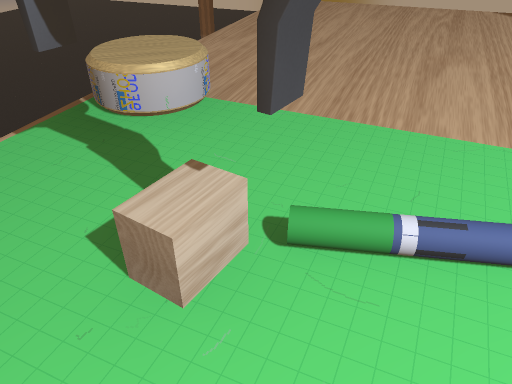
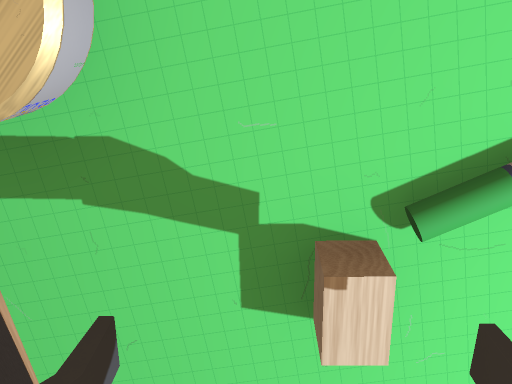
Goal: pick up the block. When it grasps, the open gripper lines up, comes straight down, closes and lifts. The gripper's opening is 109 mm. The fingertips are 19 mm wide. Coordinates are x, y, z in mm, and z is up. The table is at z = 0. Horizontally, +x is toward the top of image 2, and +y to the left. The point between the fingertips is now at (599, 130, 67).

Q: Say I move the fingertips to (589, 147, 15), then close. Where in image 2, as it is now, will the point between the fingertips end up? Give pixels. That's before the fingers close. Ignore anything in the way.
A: (244, 284)

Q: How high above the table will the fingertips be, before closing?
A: 15 mm

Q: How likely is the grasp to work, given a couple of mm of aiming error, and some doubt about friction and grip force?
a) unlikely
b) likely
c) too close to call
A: a

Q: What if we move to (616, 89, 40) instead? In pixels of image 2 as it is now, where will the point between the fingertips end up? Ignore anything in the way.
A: (409, 255)
